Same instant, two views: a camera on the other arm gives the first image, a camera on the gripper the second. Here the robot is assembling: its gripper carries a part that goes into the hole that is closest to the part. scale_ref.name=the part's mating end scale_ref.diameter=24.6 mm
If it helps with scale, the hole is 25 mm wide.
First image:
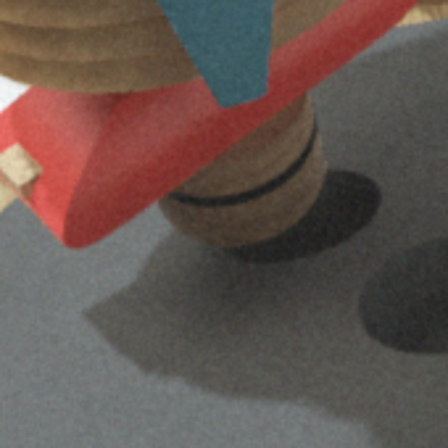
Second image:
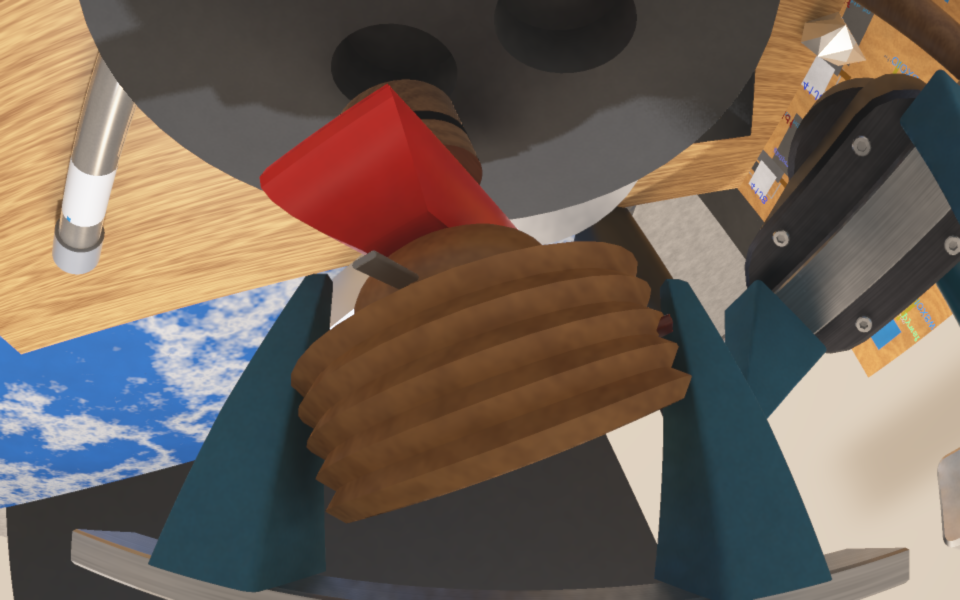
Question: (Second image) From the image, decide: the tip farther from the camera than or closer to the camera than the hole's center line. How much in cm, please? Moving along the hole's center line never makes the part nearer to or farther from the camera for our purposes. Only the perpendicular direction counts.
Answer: 0.62 cm farther

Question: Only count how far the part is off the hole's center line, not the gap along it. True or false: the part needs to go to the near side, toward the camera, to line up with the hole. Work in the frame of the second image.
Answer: True

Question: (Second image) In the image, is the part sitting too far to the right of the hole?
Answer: Yes

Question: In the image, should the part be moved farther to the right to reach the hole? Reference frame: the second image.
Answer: No

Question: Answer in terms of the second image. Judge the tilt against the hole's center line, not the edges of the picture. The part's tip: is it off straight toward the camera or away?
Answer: Away, by 6°.

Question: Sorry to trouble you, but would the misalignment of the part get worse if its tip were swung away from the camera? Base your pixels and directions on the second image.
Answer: Yes

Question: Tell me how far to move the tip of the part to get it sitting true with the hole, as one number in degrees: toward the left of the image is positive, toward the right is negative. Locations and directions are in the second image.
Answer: -21°

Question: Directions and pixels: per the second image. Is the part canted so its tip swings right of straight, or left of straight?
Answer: Left
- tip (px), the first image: (242, 180)
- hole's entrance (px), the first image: (299, 213)
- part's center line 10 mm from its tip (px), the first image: (227, 133)
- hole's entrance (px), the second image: (393, 73)
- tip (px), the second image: (393, 125)
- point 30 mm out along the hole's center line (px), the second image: (370, 200)
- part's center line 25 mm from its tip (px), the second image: (429, 228)
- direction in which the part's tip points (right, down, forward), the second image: [-0.34, -0.88, 0.35]
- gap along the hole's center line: 0.82 cm
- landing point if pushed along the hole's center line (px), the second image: (398, 96)
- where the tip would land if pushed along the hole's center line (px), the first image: (257, 228)

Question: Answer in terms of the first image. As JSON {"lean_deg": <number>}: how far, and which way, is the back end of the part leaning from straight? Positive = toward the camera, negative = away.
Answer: {"lean_deg": 21}

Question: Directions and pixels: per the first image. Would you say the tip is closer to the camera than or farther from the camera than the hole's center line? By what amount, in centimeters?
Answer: 0.04 cm closer
